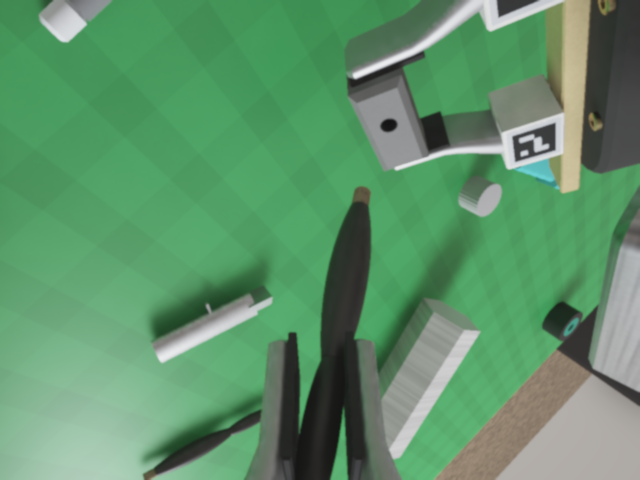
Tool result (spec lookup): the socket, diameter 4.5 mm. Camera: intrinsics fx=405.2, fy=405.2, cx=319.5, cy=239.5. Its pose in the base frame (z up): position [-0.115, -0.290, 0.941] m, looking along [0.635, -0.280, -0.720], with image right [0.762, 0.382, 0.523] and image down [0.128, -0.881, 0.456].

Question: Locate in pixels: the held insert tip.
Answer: (362, 192)
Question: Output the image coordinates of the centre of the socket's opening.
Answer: (388, 125)
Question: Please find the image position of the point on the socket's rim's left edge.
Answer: (380, 126)
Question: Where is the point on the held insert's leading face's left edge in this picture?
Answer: (354, 192)
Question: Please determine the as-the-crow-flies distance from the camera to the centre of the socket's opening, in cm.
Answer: 12.1 cm
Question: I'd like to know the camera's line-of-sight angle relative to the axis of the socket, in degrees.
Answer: 40°
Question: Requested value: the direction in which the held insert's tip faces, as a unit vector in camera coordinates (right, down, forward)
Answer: [0.19, -0.77, 0.61]
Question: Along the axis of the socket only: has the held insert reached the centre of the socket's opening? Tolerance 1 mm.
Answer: no
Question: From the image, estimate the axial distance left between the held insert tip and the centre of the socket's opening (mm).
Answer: 25.6 mm
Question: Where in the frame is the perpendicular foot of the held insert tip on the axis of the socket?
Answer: (398, 192)
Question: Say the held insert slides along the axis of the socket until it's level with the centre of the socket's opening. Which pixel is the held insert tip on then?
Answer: (357, 124)
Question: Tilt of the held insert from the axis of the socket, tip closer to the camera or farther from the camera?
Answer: farther
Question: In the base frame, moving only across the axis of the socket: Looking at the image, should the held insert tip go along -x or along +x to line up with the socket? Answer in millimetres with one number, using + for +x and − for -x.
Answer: 7.0
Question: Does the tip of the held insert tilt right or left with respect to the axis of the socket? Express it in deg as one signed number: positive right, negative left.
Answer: 10
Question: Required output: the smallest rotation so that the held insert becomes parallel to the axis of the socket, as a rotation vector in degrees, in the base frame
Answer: [-4, 9, 5]
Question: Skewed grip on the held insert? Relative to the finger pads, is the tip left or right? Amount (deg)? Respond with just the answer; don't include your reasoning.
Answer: right, 11°
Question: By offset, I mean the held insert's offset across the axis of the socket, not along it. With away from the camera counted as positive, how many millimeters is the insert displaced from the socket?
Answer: -2.0 mm
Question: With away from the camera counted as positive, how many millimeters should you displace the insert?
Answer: 2.0 mm
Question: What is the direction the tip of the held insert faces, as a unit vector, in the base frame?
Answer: [0.43, 0.58, -0.69]
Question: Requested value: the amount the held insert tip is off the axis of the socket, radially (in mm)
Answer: 9.0 mm
